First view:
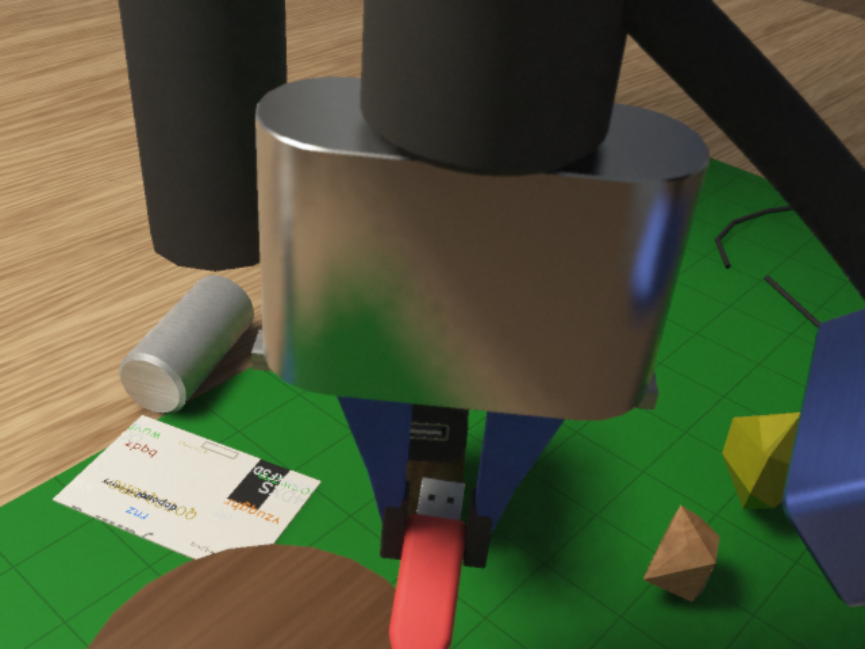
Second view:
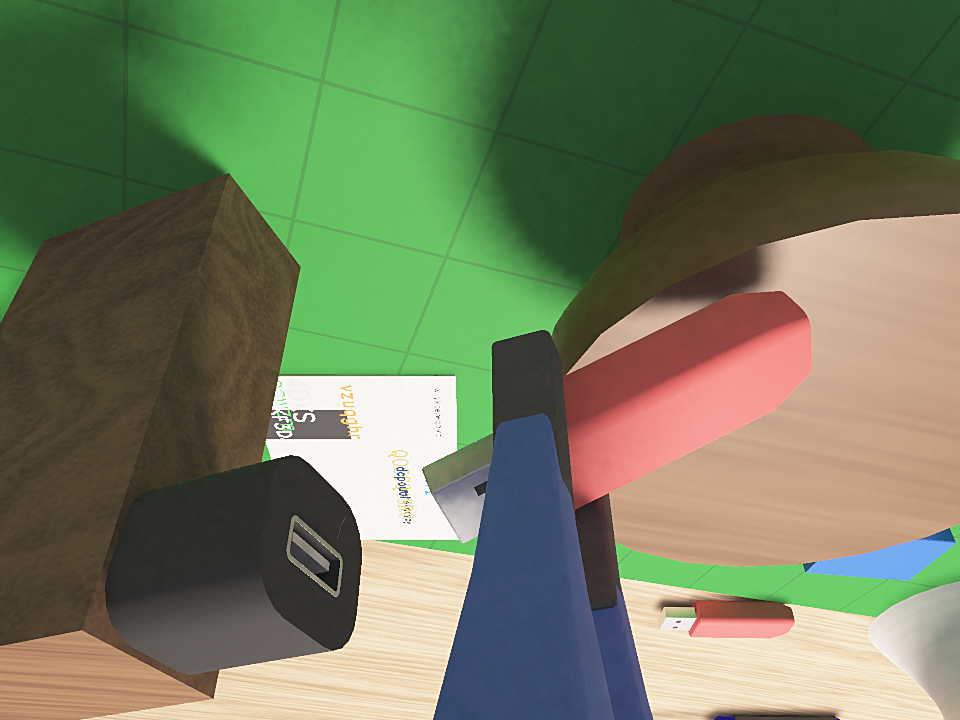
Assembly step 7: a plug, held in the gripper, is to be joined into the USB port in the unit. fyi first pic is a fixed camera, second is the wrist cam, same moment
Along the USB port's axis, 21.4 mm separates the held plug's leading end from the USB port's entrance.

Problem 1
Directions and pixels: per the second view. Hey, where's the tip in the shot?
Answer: [441, 507]
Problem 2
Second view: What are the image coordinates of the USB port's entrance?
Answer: [315, 557]
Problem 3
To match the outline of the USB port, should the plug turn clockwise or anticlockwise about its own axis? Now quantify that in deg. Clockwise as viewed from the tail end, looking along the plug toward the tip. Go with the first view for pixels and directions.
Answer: anticlockwise, 1.8 degrees
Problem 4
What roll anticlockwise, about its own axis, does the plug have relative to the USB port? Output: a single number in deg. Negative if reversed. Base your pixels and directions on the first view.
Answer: -1.8
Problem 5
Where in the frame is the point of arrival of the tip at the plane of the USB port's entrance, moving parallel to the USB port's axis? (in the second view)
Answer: [292, 539]
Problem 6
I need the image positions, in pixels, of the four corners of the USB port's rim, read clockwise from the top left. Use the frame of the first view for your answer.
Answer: [404, 423], [446, 426], [445, 438], [404, 436]
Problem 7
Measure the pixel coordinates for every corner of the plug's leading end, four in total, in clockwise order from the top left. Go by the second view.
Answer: [420, 467], [451, 518], [462, 545], [430, 494]
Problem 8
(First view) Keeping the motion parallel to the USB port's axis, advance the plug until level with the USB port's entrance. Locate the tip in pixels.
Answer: [445, 432]
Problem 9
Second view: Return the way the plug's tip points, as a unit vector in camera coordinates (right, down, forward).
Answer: [-0.90, 0.44, -0.04]
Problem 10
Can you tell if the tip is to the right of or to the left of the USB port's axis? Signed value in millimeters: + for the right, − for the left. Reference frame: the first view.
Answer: 5.9
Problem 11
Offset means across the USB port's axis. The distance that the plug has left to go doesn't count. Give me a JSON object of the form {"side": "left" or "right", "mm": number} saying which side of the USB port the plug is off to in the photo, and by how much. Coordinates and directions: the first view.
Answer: {"side": "right", "mm": 5.9}
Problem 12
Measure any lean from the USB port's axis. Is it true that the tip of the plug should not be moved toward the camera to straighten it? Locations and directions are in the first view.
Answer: Yes
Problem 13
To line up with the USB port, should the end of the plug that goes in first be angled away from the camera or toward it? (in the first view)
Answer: away
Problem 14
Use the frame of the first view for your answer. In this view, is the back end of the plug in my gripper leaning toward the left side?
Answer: Yes
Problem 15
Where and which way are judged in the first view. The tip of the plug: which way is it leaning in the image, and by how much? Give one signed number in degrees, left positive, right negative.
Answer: -5.5°
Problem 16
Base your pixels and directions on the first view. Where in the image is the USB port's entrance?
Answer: [425, 431]
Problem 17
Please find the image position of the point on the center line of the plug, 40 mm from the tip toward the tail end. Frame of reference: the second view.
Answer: [726, 366]
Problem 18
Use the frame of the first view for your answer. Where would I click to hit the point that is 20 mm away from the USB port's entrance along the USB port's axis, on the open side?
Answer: [422, 479]
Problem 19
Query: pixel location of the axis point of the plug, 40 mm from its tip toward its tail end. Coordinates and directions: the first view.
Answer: [422, 624]
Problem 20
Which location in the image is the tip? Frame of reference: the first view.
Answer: [443, 483]
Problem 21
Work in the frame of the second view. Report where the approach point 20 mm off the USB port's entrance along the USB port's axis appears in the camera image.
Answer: [450, 529]
